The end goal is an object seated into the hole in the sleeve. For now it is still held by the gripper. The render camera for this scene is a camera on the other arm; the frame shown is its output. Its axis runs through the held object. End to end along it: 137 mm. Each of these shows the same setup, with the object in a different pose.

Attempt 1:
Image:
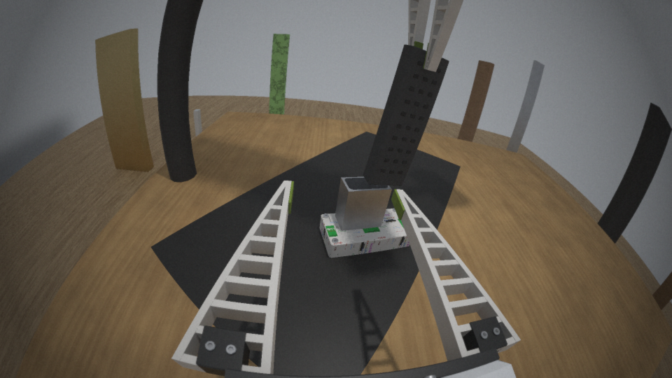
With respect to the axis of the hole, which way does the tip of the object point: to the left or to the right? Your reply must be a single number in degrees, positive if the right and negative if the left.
-6
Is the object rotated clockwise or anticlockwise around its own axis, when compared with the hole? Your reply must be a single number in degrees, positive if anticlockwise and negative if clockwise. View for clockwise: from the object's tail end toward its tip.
0
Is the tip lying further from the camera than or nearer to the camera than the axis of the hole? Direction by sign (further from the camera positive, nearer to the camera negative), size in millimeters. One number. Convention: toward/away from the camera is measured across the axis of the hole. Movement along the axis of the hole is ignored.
-3.3
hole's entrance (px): (366, 183)
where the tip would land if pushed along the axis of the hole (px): (380, 188)
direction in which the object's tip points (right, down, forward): [-0.23, 0.81, 0.54]

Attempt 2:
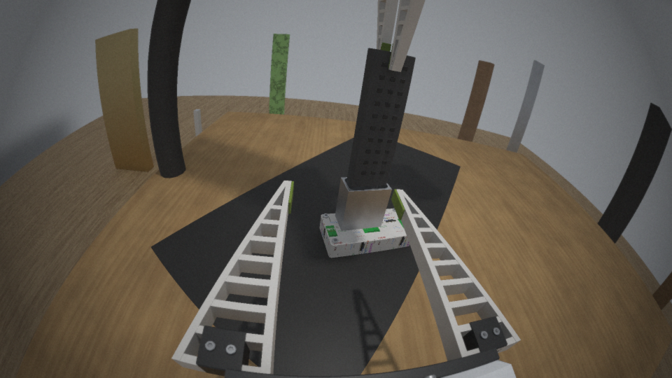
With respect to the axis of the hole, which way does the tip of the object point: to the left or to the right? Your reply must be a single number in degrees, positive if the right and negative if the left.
0
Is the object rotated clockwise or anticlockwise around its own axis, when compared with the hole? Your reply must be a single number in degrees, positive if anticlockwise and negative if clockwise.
0
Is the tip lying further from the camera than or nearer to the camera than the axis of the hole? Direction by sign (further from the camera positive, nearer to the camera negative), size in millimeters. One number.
0.0
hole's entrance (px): (366, 183)
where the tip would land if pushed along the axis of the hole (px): (366, 183)
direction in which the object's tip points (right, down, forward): [-0.12, 0.83, 0.54]

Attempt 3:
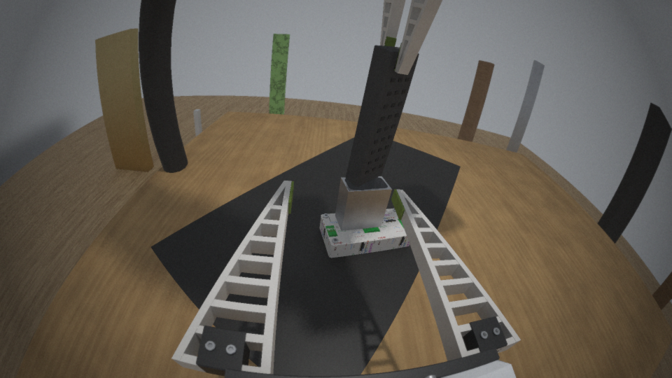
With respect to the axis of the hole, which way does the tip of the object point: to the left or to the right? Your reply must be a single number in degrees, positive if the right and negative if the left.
-3
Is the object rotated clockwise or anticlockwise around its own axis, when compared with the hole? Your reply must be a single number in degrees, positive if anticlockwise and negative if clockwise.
26
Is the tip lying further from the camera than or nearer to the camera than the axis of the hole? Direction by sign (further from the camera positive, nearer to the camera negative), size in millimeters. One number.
1.7
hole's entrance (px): (366, 183)
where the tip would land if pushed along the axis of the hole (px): (363, 181)
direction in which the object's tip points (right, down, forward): [-0.15, 0.73, 0.67]

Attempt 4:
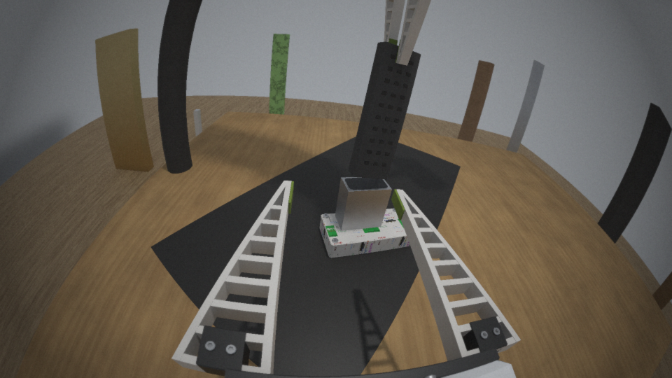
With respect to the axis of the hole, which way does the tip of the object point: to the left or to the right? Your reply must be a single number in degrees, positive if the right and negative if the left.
-3
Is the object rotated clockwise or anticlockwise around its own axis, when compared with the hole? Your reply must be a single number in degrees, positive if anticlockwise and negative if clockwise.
0
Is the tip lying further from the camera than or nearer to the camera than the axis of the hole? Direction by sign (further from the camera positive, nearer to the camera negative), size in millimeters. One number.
2.8
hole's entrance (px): (366, 183)
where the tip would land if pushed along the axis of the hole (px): (366, 181)
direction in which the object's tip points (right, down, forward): [-0.20, 0.88, 0.43]

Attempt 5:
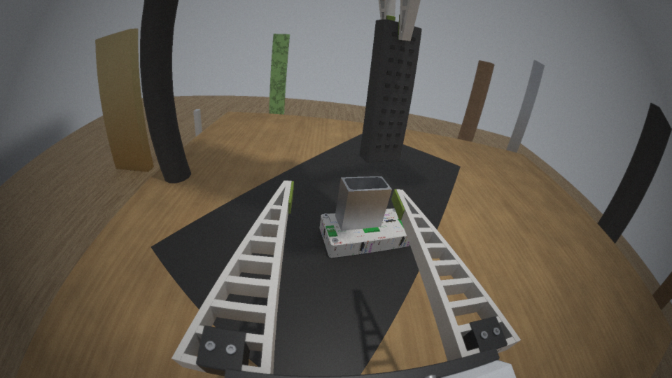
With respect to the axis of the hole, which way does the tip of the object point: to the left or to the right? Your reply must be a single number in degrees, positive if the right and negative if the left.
3
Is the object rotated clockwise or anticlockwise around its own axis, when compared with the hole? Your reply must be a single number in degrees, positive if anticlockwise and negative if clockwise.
5
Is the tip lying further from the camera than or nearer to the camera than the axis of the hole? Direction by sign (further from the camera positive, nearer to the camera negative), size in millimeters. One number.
5.8
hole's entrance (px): (366, 183)
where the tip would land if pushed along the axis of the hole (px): (374, 182)
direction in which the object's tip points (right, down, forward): [-0.08, 0.85, 0.51]

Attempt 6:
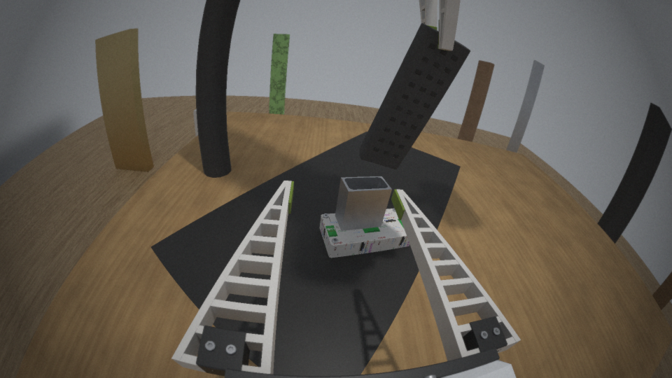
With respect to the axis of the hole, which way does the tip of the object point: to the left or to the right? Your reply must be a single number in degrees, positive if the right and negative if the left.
-14
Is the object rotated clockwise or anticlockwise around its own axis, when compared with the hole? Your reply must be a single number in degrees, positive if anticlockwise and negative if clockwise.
-15
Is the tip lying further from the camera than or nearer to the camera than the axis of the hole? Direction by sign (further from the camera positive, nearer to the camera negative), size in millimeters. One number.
-1.6
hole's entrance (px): (366, 183)
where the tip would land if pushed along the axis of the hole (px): (372, 185)
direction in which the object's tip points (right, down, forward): [-0.31, 0.64, 0.71]

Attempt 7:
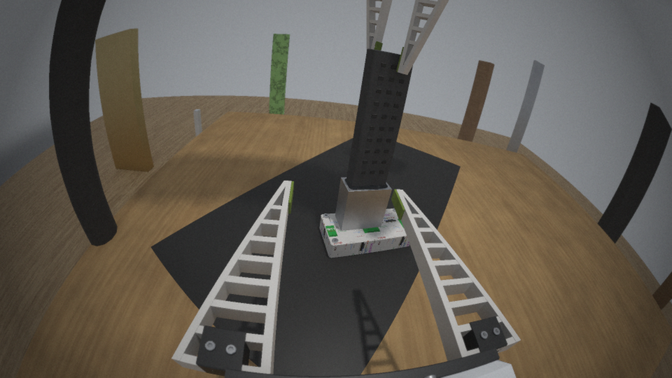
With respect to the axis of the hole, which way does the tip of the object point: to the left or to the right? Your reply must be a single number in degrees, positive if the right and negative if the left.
0
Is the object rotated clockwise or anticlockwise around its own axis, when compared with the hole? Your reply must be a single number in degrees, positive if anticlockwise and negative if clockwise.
0
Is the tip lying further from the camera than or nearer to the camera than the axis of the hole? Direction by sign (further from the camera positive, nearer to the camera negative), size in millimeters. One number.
1.7
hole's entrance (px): (366, 183)
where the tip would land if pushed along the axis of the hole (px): (365, 182)
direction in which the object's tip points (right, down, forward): [-0.12, 0.84, 0.54]

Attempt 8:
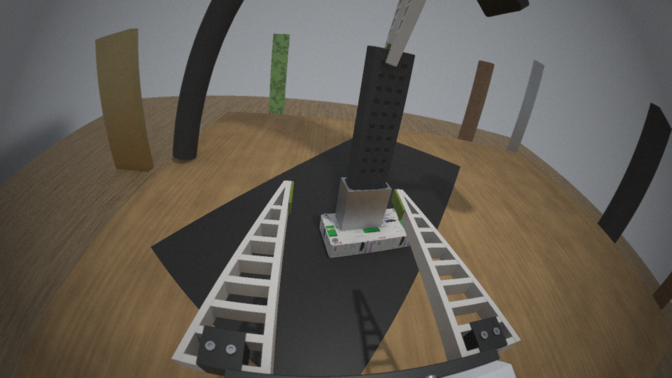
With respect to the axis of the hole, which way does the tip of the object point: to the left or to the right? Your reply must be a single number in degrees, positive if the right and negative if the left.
0
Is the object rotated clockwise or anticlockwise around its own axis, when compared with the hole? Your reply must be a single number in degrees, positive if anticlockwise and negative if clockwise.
0
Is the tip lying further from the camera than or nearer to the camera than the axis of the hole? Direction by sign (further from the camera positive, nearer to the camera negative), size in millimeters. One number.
-0.6
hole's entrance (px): (366, 183)
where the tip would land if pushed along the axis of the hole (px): (365, 183)
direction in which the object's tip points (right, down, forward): [-0.12, 0.83, 0.54]
